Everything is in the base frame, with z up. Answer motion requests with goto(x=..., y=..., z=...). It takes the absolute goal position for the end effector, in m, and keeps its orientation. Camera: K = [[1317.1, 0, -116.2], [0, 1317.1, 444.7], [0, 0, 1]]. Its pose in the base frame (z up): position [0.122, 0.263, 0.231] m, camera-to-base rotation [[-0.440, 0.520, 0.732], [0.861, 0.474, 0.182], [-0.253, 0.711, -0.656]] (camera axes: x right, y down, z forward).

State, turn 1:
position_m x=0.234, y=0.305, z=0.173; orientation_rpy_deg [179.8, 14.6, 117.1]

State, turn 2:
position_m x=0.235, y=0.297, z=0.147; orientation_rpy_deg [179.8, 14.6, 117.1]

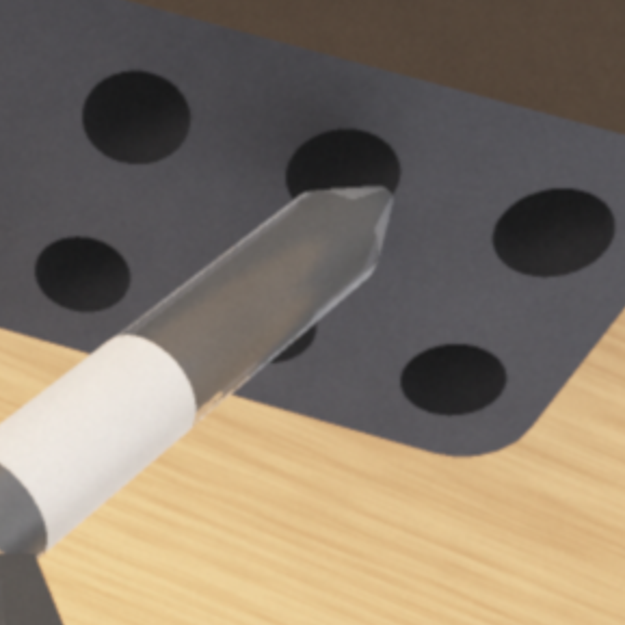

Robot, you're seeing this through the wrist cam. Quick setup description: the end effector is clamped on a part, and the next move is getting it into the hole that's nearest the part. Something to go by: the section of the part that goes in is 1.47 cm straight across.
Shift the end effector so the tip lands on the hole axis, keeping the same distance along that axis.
goto(x=0.236, y=0.291, z=0.147)
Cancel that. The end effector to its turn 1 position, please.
goto(x=0.234, y=0.305, z=0.173)
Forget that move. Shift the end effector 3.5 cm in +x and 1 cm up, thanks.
goto(x=0.270, y=0.297, z=0.157)
